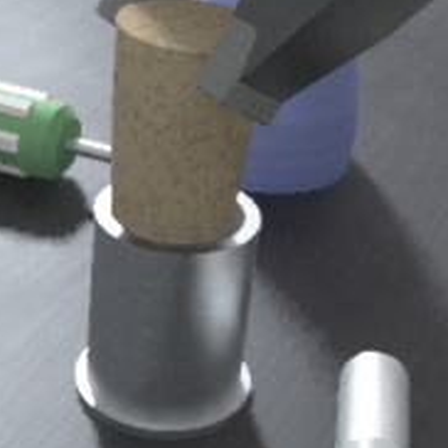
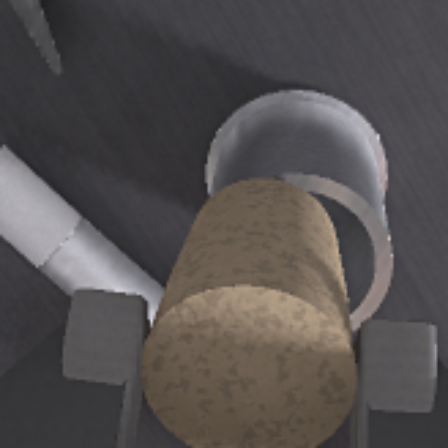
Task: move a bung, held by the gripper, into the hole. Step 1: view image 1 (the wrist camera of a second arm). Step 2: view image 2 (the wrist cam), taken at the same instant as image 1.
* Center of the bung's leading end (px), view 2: [263, 245]
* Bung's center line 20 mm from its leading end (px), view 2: [256, 307]
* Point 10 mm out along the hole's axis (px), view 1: [182, 166]
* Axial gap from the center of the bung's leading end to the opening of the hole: 3.6 mm
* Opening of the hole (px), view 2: [294, 264]
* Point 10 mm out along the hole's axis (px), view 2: [293, 292]
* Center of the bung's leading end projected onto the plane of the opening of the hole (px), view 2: [264, 235]
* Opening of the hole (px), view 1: [177, 211]
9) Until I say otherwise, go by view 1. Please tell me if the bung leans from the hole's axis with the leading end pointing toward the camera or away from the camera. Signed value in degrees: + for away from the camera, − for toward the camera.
0
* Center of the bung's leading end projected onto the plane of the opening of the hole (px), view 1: [170, 228]
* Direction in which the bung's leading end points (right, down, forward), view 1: [-0.12, 0.90, 0.41]
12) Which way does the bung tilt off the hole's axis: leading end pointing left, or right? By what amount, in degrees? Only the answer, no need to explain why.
1 degree left
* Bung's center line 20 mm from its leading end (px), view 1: [182, 117]
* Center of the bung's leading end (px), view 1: [171, 212]
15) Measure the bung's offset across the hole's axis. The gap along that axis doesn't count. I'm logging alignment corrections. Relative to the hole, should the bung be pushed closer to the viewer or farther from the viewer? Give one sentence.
It should be pushed farther from the viewer.
